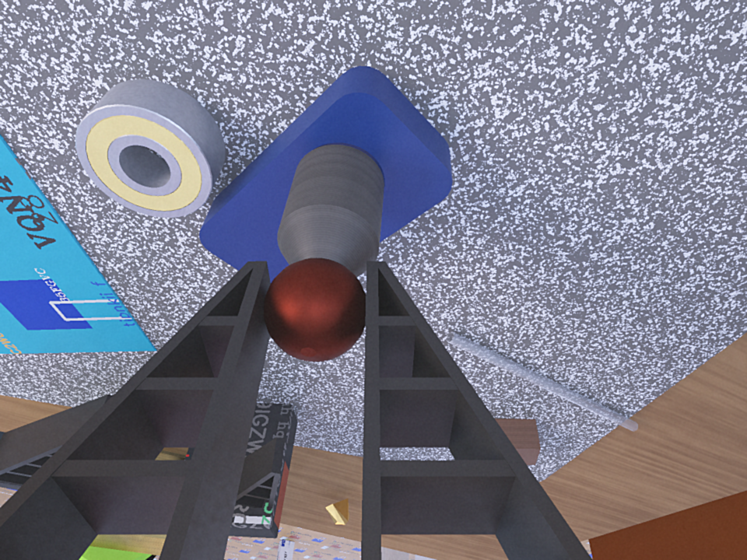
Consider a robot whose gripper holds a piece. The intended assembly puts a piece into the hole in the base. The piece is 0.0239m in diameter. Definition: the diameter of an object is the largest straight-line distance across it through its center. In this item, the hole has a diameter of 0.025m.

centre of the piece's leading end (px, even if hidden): [339, 183]
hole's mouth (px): [341, 181]
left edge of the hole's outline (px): [298, 172]
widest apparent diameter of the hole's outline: 87 px
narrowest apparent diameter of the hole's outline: 71 px
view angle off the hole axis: 36°
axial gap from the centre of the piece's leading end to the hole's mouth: 9 mm
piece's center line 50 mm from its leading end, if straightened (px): [313, 332]
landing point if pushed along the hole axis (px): [343, 164]
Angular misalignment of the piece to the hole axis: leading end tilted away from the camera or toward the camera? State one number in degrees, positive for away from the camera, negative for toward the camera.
0
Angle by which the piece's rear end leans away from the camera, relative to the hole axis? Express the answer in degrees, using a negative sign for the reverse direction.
0
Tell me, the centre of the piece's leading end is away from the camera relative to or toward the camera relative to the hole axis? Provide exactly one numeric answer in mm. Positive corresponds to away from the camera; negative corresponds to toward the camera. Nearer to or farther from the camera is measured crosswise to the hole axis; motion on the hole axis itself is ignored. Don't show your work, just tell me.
-6
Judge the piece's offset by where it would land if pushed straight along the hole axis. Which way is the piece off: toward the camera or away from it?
Toward the camera, 6 mm.
